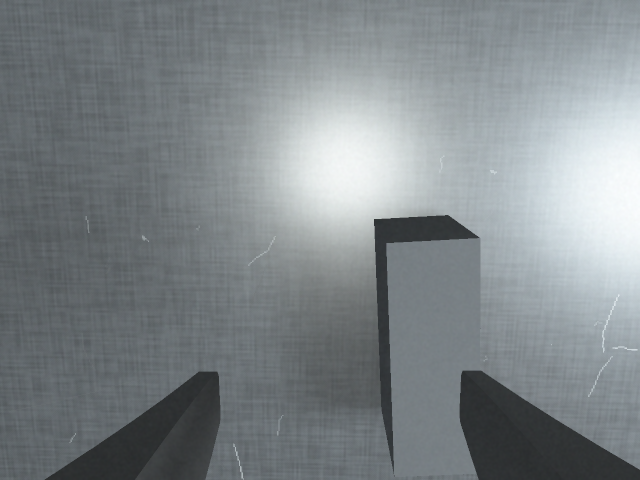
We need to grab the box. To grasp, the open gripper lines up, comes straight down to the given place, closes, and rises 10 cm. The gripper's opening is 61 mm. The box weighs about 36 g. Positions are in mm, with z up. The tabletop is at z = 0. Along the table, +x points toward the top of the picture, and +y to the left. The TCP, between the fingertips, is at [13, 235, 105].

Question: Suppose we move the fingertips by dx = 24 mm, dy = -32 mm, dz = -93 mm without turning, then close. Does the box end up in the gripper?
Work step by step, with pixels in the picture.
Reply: Open fingertips: [338, 234] and [486, 233]
Their height above the table: 12 mm
Way in: clear.
The fingers overlap it by 38 mm from their tips.
Width at the pads: 32 mm
Once gripped, the pads press on it head-on.
Weight: about 36 g
Center of mass: [423, 337], 42 mm horizontally from the middle of where it's gripped
The pads can hold that.
Answer: Yes.

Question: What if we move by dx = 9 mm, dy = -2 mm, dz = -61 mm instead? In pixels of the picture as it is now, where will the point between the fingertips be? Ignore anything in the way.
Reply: [341, 291]
